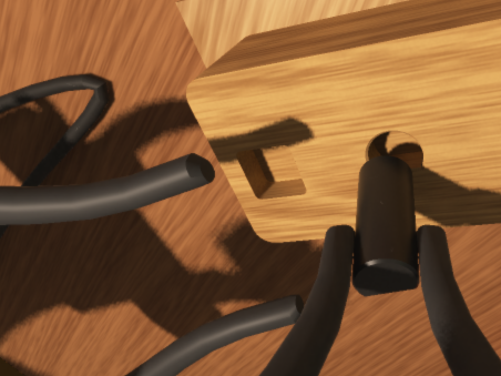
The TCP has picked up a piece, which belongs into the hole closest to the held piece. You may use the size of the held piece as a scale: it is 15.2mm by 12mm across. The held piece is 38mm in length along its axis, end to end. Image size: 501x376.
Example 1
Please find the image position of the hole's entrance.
[395, 157]
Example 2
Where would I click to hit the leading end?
[385, 175]
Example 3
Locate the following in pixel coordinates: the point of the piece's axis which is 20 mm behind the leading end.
[385, 226]
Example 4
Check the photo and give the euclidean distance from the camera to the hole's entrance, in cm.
12.9 cm
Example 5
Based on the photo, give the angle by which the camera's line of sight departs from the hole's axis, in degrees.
32
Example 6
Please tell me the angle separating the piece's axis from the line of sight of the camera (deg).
39
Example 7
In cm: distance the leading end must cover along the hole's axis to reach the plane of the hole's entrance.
0.13 cm
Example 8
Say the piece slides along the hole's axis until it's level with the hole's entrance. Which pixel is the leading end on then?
[386, 173]
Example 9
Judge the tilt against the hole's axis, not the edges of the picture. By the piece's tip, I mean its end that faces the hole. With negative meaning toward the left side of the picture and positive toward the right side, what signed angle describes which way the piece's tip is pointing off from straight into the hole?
-9°
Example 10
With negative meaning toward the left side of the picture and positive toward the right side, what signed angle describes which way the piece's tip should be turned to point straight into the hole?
+9°
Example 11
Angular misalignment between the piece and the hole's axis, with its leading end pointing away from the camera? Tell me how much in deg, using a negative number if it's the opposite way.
-3
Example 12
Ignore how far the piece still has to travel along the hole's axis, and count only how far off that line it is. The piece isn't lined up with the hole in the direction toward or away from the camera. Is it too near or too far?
Too far
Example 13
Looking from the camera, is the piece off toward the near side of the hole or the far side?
Far side
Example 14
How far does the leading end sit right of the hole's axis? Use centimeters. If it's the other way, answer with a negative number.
-0.13
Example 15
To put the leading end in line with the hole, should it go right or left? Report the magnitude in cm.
0.13 cm right
